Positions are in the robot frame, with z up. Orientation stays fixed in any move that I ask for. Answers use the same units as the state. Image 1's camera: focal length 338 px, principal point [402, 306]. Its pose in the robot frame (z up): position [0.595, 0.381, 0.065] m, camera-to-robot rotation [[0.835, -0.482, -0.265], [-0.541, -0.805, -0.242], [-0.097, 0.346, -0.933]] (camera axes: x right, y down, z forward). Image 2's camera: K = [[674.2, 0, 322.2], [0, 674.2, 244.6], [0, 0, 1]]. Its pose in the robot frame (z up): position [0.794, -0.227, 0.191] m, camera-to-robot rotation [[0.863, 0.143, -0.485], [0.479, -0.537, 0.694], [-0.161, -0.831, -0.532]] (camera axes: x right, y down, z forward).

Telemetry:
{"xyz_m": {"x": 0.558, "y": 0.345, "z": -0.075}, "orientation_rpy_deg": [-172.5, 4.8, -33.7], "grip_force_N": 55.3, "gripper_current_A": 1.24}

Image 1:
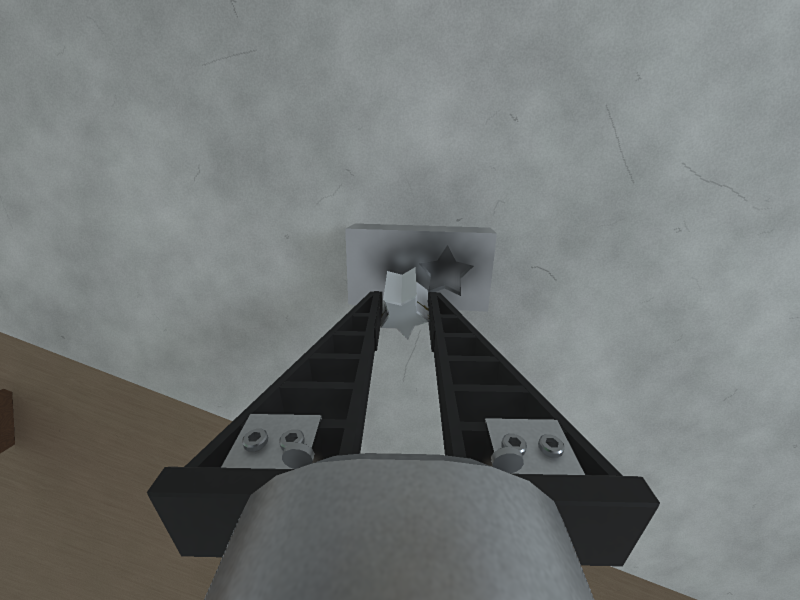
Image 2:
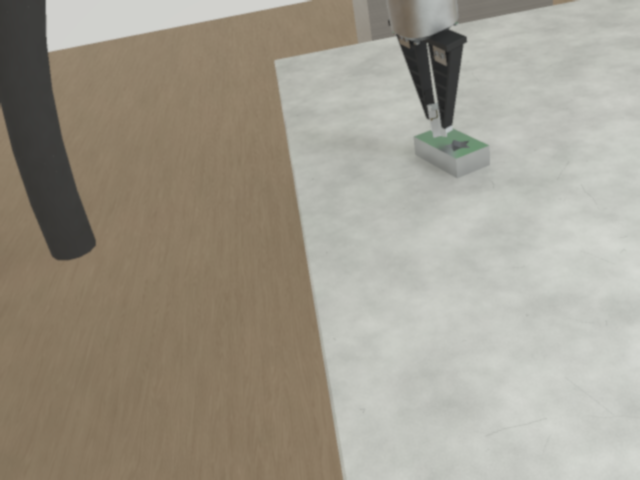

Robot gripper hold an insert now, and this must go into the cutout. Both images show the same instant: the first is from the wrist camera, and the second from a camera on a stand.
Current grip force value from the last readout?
55.3 N
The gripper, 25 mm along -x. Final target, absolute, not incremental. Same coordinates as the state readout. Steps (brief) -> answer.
Now at {"x": 0.558, "y": 0.345, "z": -0.075}
Move by {"x": -0.025, "y": 0.000, "z": 0.000}
x: 0.558 - 0.025 = 0.533
y: 0.345 + 0.000 = 0.345
z: -0.075 + 0.000 = -0.075
Final answer: {"x": 0.533, "y": 0.345, "z": -0.075}
